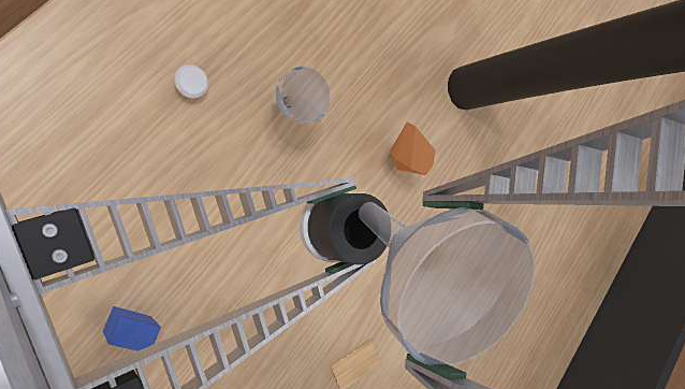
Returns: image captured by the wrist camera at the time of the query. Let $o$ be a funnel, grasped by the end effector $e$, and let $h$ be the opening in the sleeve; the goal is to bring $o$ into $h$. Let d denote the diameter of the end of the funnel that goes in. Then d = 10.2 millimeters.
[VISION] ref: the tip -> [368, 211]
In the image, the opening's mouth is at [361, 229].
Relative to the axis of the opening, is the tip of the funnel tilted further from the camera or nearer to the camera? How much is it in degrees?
1° further
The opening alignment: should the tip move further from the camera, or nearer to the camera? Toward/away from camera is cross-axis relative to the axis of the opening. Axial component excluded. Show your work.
Tip at [368, 211], opening at [361, 229]
Gap along the axis ≈ 1.6 mm
Pushed straight in, it lands at [366, 211]
Its miss has a component of 3.1 px further from the camera
Scale that way ≈ 2.22 px/mm
Offset = 3.1 / 2.22 = 1.4 mm
Answer: Nearer
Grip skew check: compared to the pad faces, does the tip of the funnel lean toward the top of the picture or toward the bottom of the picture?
Up
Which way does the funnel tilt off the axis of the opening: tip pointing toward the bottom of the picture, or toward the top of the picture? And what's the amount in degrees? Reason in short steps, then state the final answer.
Tip at [368, 211]
50 mm back along its center line: [439, 271]
If it were straight, that would be at [453, 215]
The difference has a component of 57.3 px toward the bottom of the picture
At about 3.31 px/mm, that's 57.3 / 3.31 = 17.3 mm
Its rear end leans asin(17.3 / 50) = 20° that way, so its tip points toward the top of the picture
Answer: 20° up
